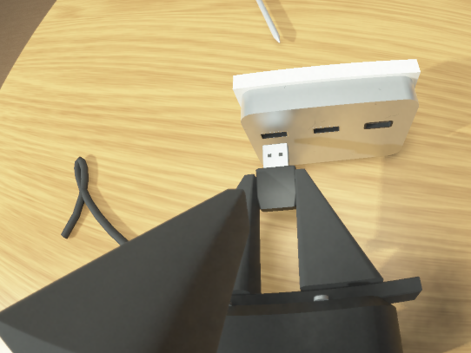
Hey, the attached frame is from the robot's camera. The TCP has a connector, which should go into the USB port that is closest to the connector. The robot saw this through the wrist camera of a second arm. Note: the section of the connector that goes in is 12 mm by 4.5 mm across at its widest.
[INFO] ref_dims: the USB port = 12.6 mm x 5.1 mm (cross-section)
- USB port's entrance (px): (274, 135)
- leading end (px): (275, 145)
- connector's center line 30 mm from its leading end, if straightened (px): (278, 205)
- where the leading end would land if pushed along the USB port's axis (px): (275, 136)

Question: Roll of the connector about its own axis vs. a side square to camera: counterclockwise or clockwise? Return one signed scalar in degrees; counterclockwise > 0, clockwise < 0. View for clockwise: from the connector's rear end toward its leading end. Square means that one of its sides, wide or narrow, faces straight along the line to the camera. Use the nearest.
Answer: 9

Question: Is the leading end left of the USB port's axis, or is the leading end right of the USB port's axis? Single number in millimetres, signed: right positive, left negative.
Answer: 0

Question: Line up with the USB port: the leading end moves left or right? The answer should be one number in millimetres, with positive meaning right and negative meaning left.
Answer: 0
